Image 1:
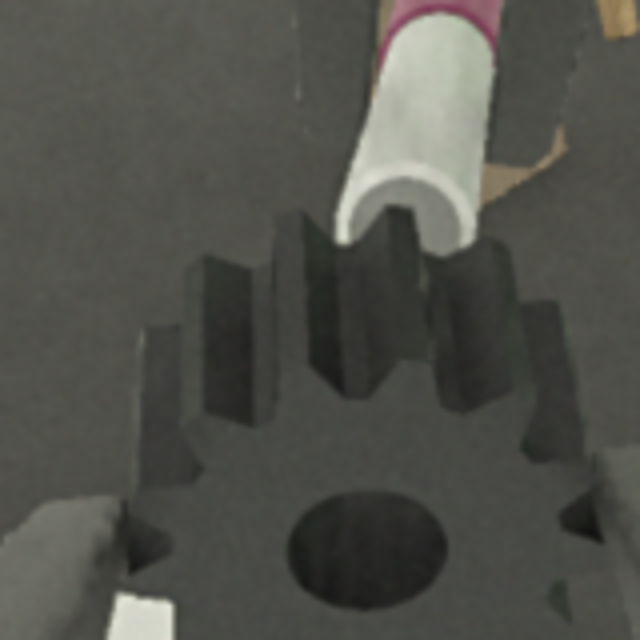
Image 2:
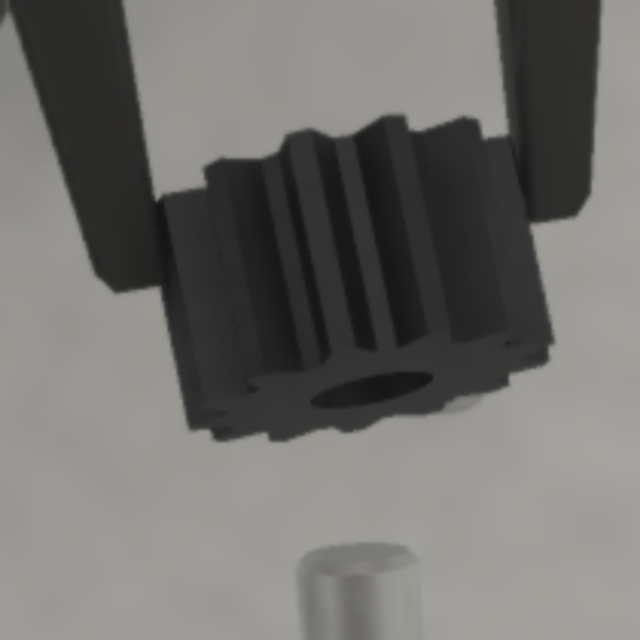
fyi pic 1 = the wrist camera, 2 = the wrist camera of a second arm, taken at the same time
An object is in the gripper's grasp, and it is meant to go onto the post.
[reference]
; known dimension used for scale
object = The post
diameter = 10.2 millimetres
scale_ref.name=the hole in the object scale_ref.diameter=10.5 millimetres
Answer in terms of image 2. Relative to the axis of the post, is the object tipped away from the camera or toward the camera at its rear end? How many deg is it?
Away, 18°
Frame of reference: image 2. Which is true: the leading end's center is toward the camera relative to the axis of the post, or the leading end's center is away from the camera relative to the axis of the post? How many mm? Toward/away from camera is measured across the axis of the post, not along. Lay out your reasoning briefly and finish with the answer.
Image 2: leading end at (371, 390), post at (356, 552)
Image 1: leading end at (355, 386), post at (404, 231)
Let g be the gap along the axis, d the offset away from image 2's camera, and s the offset to the right in image 2
s ≈ 2.0 mm
In image 2 it looks 13.3 mm out along the axis: 0.98 g + 0.18 d = 13.3
In image 1 it looks 11.4 mm out along the axis: 0.28 g + 0.95 d + 0.1 s = 11.4
Solving: g = 12.1 mm, d = 8.2 mm
=> Away, 8.2 mm
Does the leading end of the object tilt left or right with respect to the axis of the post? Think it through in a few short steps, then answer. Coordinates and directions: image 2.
Leading end at (371, 390)
10 mm back along its center line: (347, 274)
If it were straight, that would be at (364, 267)
The difference has a component of 17.5 px left
At about 12.1 px/mm, that's 17.5 / 12.1 = 1.4 mm
Its rear end leans asin(1.4 / 10) = 8° that way, so its leading end points right
=> Right
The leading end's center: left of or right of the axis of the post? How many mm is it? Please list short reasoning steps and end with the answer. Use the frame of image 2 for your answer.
Leading end at (371, 390), post at (356, 552)
Gap along the axis ≈ 12.0 mm
Pushed straight on, it lands at (379, 533)
Its miss has a component of 24.4 px right
Scale that way ≈ 12.07 px/mm
Offset = 24.4 / 12.07 = 2.0 mm
=> Right, 2.0 mm
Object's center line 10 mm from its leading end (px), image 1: (361, 479)
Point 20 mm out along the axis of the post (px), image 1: (387, 314)
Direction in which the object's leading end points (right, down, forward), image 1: [-0.02, -0.57, 0.82]
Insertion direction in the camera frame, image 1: [0.11, -0.28, 0.95]
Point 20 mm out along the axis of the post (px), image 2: (341, 299)
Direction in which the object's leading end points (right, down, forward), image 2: [0.20, 0.98, -0.05]
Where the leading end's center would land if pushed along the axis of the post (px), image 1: (367, 332)
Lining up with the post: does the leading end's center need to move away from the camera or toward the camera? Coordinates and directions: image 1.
Toward
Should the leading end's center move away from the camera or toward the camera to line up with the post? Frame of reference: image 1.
Toward
